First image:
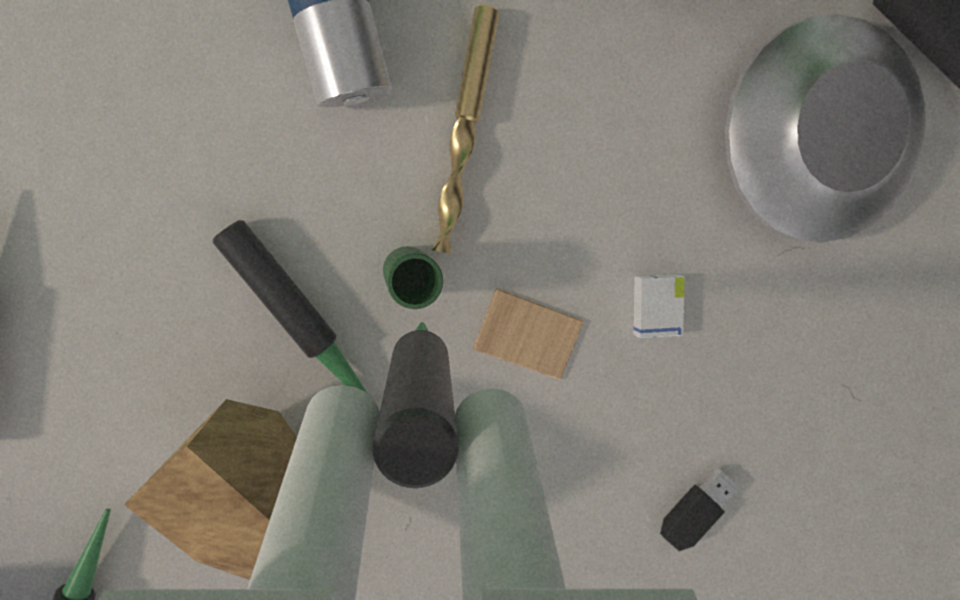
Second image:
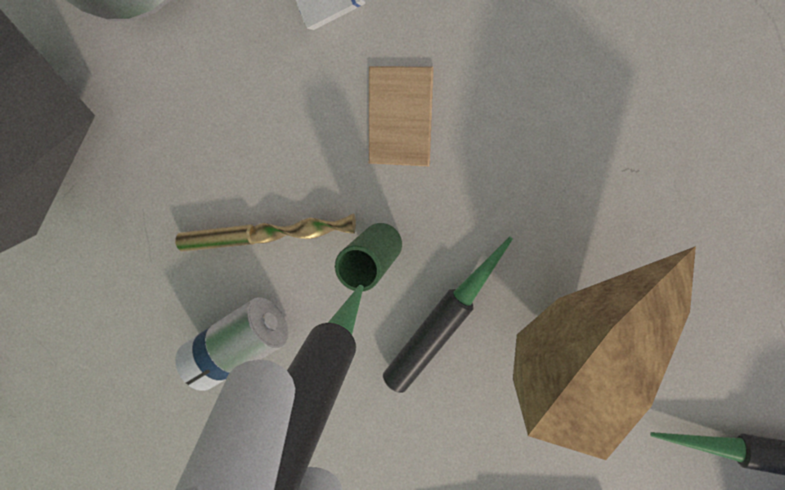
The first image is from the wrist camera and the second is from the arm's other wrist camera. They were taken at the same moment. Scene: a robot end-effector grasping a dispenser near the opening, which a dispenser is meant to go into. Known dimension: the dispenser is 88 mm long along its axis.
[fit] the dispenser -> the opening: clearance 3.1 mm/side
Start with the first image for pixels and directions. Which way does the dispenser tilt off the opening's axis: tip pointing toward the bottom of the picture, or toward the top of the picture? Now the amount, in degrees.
up, 2 degrees
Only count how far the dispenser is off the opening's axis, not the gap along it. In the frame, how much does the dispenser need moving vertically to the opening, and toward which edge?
9.6 mm, toward the top edge
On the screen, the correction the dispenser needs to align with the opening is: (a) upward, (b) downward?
(a) upward
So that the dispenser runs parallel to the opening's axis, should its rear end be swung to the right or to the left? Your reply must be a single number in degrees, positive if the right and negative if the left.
6
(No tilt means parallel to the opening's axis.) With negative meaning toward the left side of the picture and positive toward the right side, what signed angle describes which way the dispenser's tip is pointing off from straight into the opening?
+6°
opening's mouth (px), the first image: [415, 281]
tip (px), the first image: [422, 325]
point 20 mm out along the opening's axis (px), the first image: [421, 289]
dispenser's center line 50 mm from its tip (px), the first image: [419, 377]
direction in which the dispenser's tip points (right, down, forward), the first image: [-0.07, -0.19, 0.98]
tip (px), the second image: [360, 287]
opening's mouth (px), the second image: [357, 269]
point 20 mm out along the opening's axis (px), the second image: [339, 287]
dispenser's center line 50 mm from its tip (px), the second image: [313, 379]
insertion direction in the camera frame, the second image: [0.24, -0.28, 0.93]
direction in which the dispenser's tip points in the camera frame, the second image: [0.17, -0.37, 0.91]
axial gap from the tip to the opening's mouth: 25.5 mm
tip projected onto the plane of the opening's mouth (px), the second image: [380, 263]
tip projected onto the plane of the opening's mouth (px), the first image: [414, 310]
